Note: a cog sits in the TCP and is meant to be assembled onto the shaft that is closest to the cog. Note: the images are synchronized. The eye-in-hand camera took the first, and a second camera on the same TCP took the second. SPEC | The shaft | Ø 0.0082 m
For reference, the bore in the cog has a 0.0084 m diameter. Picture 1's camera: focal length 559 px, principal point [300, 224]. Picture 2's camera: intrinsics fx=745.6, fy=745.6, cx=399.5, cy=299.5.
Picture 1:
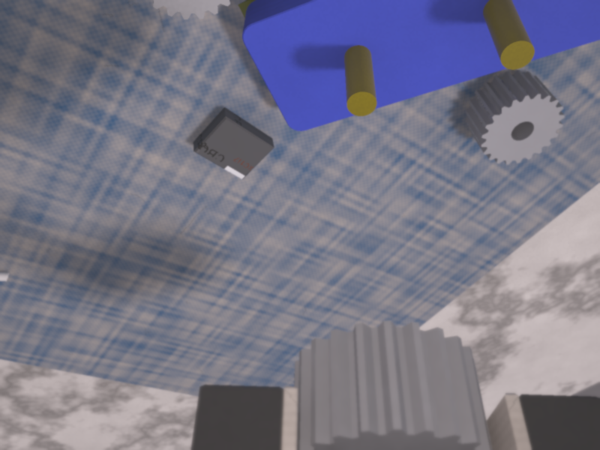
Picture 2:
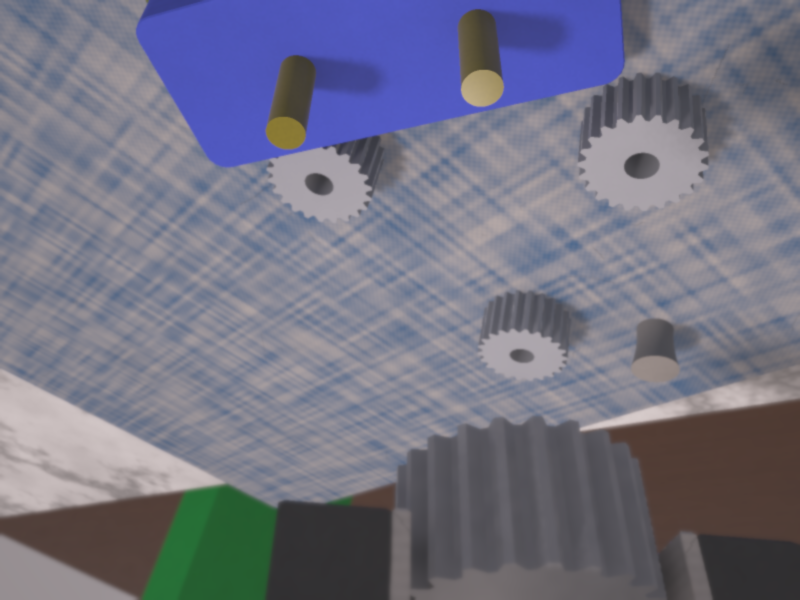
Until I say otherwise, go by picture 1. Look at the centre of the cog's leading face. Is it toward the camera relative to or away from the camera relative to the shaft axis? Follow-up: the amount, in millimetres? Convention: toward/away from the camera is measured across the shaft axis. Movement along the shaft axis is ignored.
4.7 mm toward
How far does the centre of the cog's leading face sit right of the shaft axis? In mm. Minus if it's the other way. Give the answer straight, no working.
-0.2
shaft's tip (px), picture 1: [361, 104]
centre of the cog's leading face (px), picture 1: [383, 367]
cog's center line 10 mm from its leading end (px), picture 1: [387, 424]
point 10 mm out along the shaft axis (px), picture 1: [363, 127]
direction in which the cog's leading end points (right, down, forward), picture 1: [0.02, -0.76, 0.66]
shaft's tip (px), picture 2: [482, 88]
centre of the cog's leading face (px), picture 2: [515, 480]
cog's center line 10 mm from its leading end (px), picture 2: [522, 558]
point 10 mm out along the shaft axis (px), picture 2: [485, 119]
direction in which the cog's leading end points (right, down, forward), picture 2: [0.02, -0.76, 0.66]
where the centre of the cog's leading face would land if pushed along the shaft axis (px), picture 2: [482, 109]
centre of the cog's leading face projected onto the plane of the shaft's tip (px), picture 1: [359, 90]
